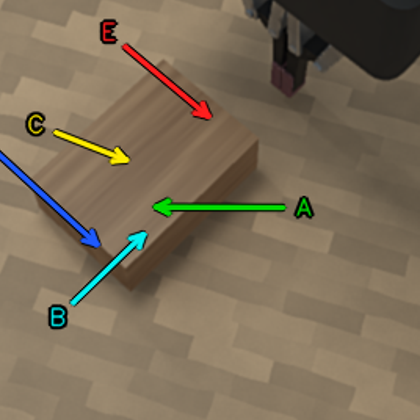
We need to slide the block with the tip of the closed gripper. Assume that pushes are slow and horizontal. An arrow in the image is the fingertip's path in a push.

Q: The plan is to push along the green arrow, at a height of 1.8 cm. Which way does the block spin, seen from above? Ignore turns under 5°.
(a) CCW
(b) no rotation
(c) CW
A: c
